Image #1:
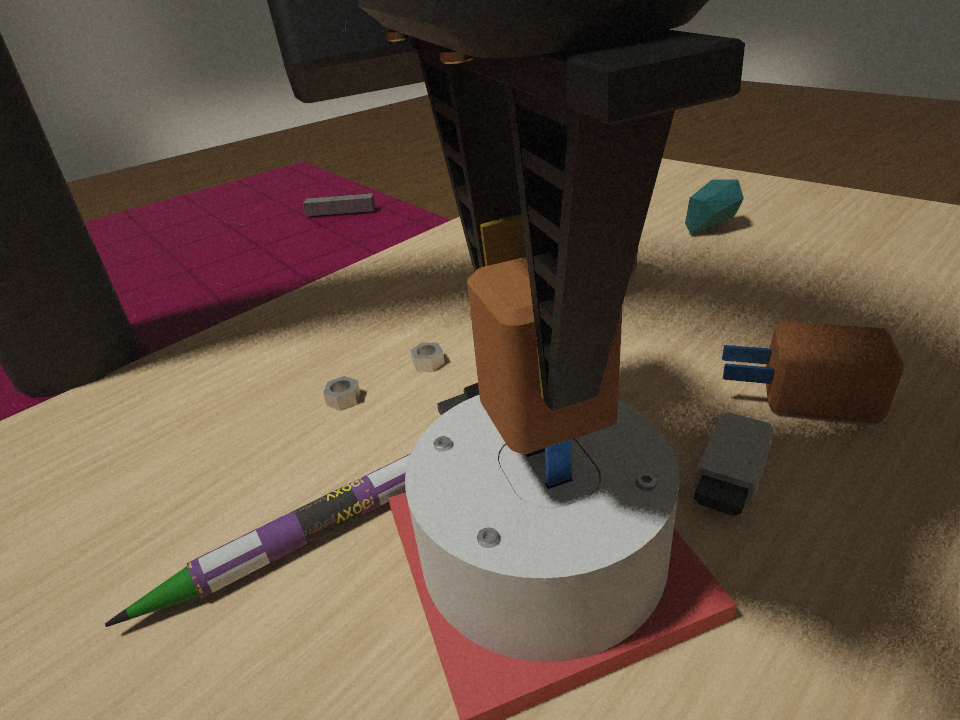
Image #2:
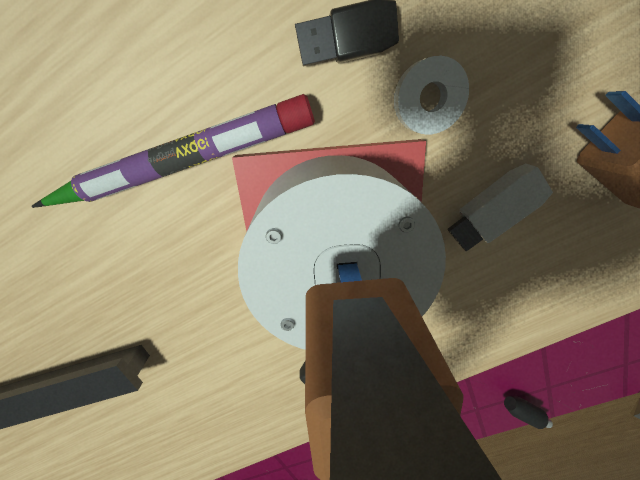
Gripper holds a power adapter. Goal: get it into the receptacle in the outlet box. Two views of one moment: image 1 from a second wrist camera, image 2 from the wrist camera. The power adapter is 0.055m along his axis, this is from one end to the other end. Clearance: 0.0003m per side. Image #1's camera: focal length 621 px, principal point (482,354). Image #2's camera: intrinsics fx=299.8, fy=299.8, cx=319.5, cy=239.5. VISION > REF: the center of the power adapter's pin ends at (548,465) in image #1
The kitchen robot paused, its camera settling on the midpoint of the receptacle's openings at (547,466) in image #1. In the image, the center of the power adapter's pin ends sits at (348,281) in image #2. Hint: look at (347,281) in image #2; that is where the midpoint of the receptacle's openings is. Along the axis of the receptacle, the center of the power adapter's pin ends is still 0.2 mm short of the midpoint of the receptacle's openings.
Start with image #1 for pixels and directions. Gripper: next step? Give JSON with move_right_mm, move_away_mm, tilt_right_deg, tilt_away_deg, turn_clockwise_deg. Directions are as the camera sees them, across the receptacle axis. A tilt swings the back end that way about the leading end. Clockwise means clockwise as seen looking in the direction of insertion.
{"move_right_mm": -0.1, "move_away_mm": 0.0, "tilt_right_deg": 0, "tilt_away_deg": 0, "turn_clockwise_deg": 0}

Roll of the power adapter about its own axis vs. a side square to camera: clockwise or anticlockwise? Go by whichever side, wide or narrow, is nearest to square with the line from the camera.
anticlockwise
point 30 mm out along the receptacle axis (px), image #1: (544,371)
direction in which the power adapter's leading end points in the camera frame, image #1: [0.08, 0.83, 0.55]
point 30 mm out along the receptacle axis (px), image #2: (362,346)
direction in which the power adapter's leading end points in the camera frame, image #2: [-0.04, -0.43, 0.90]
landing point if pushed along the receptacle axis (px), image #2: (347,281)
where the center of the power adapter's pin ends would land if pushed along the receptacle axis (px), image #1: (548,466)
